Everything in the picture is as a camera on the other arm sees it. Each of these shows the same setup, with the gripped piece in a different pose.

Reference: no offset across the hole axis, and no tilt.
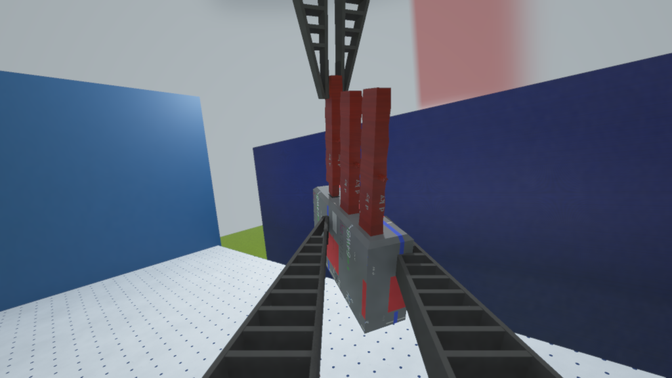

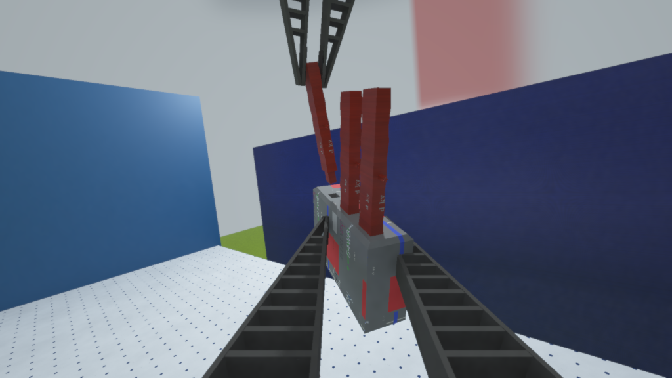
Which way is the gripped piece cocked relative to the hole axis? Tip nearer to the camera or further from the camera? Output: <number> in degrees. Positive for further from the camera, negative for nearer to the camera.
-1.3
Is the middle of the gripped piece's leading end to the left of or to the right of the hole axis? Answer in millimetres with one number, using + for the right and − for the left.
-1.5
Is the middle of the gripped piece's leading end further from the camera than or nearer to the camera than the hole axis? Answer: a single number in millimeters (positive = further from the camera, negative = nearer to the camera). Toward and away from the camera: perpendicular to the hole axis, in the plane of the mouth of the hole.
2.8
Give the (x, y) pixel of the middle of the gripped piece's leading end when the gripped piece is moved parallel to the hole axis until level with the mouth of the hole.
(331, 194)

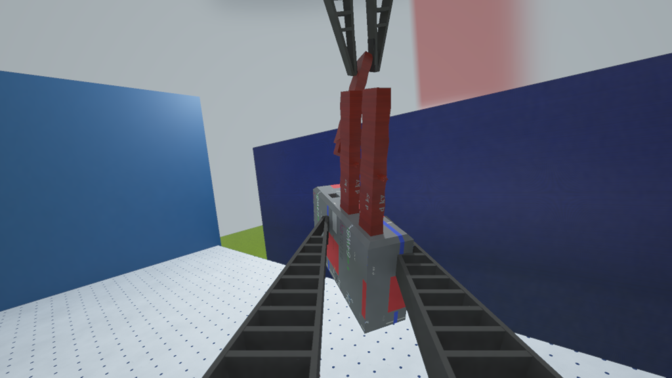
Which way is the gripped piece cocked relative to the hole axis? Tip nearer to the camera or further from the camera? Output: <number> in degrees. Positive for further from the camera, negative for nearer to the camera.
-29.4
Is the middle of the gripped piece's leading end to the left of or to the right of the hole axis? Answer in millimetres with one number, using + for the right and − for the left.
3.0
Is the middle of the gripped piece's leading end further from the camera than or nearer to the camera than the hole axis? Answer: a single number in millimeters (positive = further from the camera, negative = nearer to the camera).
2.6
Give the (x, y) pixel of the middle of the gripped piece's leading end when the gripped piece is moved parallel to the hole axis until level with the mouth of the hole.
(338, 194)

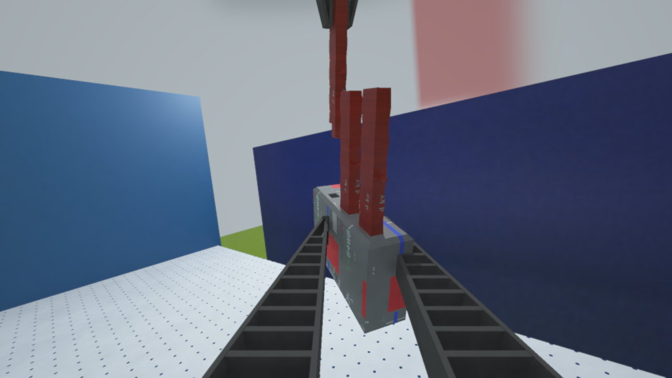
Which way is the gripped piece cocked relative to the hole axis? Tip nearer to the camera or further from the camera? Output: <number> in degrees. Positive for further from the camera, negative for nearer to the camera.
0.4
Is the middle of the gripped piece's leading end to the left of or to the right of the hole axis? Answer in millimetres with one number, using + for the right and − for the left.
2.1
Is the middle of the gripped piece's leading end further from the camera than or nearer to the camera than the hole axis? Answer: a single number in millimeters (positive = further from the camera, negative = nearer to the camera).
2.0
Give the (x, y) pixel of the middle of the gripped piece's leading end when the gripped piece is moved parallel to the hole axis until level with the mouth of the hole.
(337, 194)

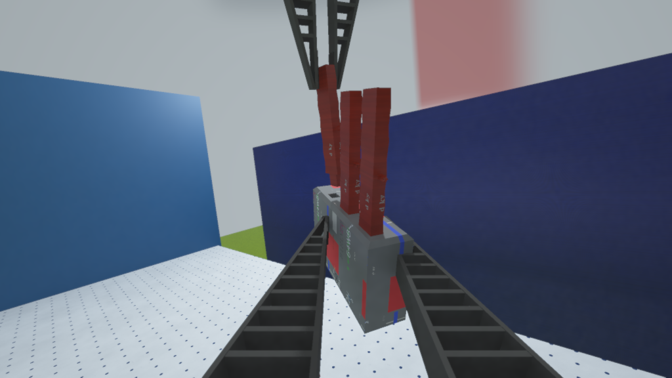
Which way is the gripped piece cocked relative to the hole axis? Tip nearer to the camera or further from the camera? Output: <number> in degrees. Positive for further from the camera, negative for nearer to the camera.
-3.9
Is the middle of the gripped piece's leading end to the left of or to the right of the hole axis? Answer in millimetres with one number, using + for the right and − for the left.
1.9
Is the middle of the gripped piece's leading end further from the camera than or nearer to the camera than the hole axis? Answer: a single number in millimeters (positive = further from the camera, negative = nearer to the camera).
0.9
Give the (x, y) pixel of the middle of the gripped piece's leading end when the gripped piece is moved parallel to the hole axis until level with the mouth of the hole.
(336, 194)

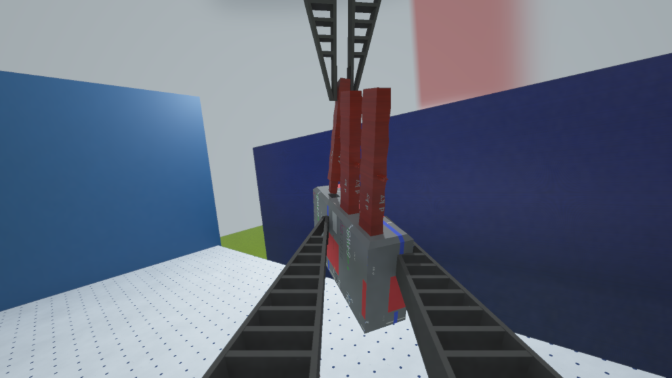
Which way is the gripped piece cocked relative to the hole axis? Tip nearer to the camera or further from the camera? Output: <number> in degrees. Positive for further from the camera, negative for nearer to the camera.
-10.1
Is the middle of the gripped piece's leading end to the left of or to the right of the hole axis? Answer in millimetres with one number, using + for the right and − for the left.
-1.0
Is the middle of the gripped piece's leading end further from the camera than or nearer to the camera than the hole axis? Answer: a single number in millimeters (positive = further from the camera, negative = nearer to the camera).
3.2
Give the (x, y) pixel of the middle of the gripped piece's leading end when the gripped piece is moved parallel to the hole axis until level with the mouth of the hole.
(332, 193)

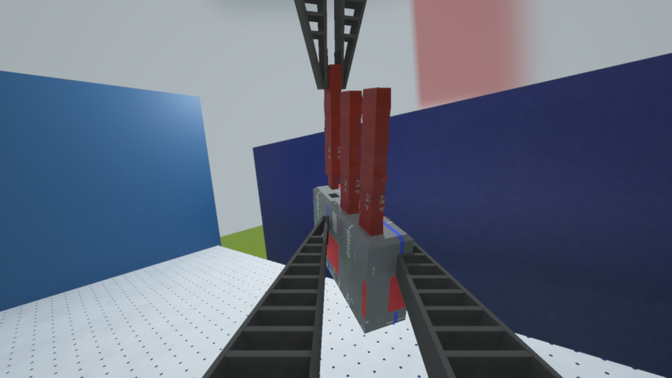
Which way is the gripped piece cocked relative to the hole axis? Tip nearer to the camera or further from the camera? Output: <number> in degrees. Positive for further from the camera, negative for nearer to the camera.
0.0
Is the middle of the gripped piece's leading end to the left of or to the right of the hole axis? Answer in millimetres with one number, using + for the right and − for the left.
-0.4
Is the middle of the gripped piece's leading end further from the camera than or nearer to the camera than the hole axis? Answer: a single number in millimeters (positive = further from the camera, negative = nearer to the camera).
-1.6
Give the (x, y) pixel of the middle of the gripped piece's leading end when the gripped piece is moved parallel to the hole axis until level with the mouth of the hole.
(333, 196)

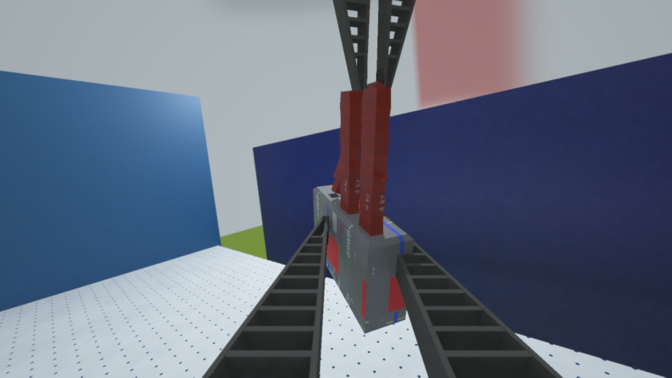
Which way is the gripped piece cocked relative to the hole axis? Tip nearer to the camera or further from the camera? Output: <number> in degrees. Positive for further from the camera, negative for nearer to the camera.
-13.9
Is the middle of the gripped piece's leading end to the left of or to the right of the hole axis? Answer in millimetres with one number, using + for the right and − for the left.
1.3
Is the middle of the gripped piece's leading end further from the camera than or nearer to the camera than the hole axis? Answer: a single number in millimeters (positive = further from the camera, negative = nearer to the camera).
-3.7
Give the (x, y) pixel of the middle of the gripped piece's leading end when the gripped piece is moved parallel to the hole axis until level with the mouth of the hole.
(336, 197)
